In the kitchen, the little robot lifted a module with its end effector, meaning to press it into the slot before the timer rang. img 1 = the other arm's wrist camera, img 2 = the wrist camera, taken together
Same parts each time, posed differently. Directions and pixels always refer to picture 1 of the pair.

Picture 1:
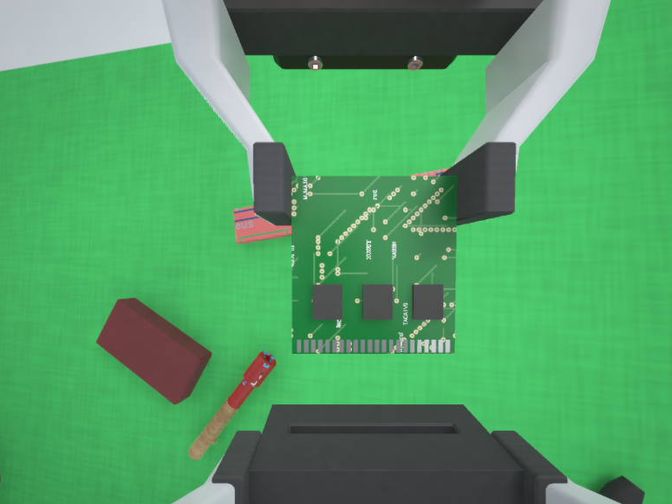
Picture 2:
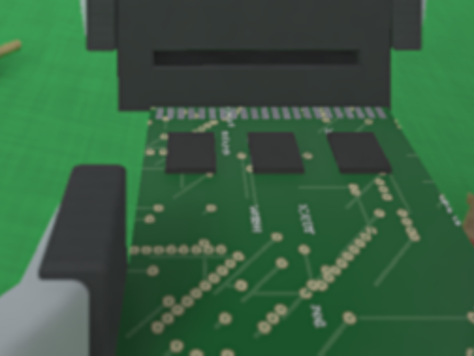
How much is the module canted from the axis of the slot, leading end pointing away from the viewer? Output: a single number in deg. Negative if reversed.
0
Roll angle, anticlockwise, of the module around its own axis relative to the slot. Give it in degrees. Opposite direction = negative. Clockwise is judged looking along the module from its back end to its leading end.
0
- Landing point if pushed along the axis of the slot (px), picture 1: (372, 427)
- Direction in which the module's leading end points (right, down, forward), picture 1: [0.00, 1.00, 0.03]

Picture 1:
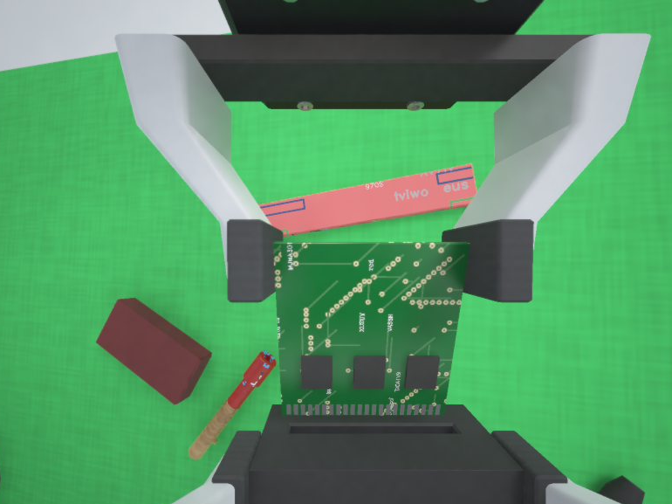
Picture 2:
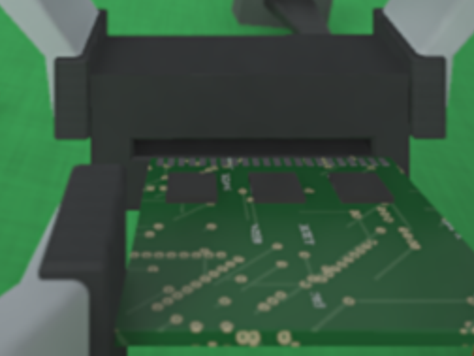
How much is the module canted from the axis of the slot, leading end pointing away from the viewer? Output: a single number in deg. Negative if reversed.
14
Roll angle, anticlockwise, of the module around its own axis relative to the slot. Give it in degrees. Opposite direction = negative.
0
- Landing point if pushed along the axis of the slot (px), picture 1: (362, 428)
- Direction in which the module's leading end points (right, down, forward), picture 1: [0.00, 0.96, 0.27]

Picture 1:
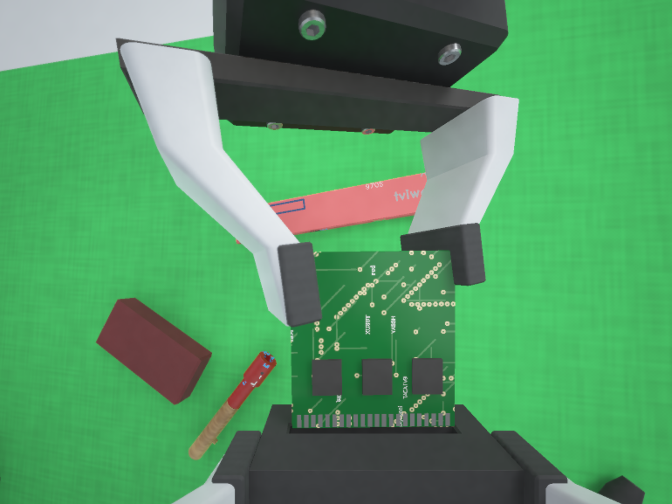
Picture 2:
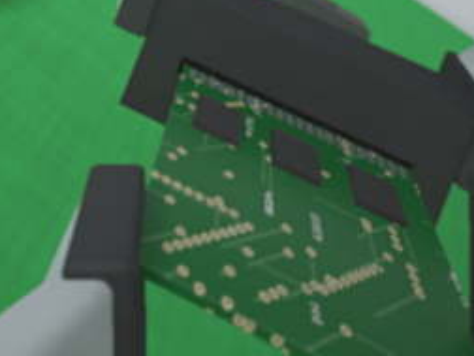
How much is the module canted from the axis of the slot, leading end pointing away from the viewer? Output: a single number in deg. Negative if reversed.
0
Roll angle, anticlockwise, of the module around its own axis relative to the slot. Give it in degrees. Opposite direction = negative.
0
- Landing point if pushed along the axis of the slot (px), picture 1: (372, 429)
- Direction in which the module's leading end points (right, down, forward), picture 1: [0.01, 1.00, 0.03]

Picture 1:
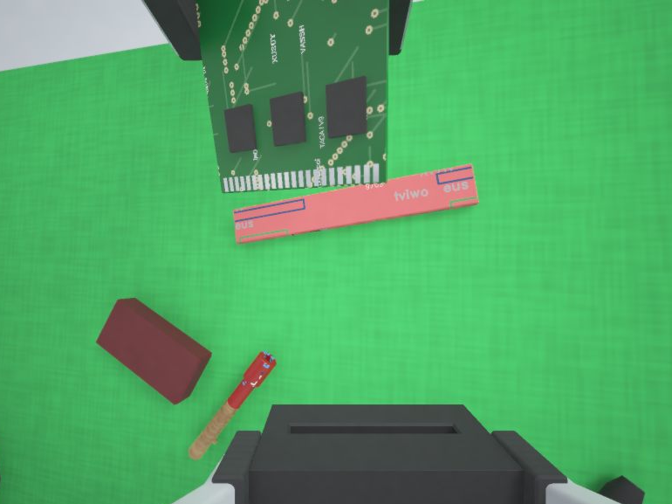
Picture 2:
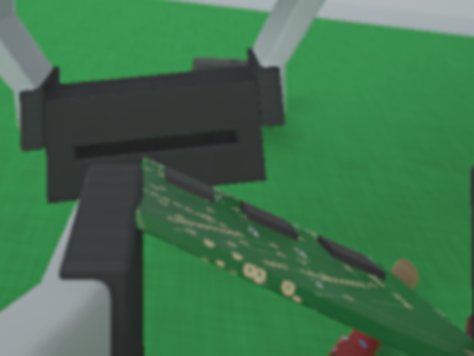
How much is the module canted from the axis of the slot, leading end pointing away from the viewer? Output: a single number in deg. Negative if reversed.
14
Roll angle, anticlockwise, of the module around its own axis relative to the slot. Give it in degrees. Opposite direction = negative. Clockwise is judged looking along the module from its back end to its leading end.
-26
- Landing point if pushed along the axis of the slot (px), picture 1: (293, 452)
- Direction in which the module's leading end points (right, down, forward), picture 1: [0.05, 0.96, 0.26]

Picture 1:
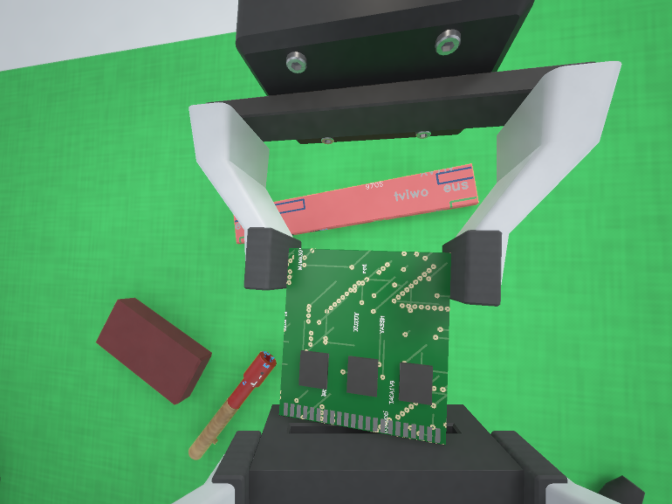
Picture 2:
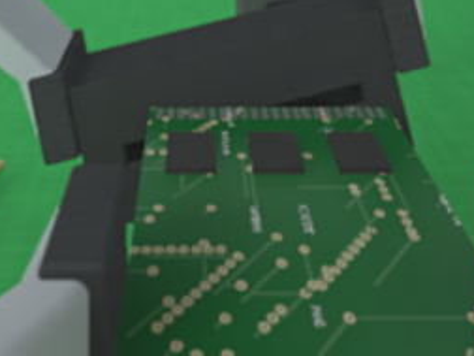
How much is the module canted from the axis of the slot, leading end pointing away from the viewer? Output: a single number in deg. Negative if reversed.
-5
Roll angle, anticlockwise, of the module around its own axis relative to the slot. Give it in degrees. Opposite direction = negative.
-13
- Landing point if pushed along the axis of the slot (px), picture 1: (356, 432)
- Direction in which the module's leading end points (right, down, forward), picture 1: [-0.05, 1.00, -0.05]

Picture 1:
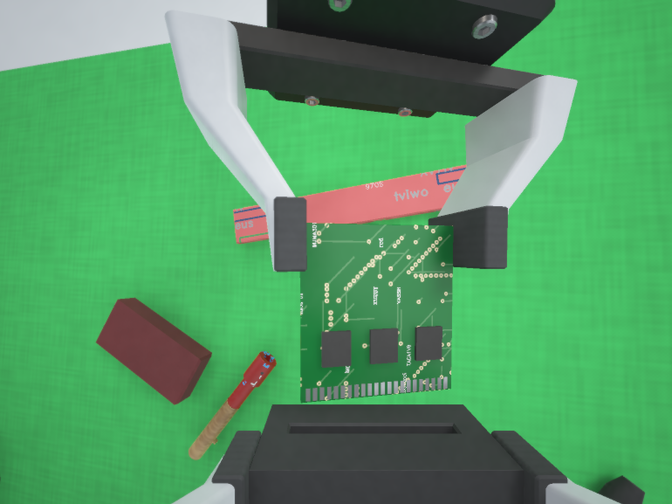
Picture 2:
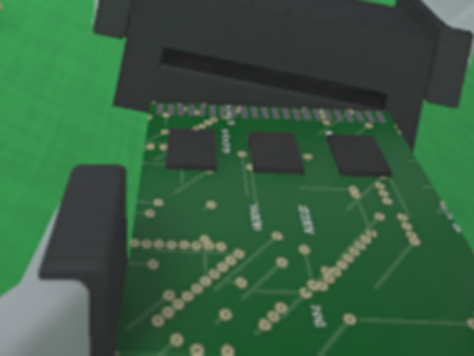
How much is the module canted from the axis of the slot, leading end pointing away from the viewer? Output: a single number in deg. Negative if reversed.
0
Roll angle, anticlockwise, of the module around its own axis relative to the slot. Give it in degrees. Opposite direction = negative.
10
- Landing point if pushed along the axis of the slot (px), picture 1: (378, 423)
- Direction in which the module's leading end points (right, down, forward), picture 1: [0.00, 1.00, 0.03]
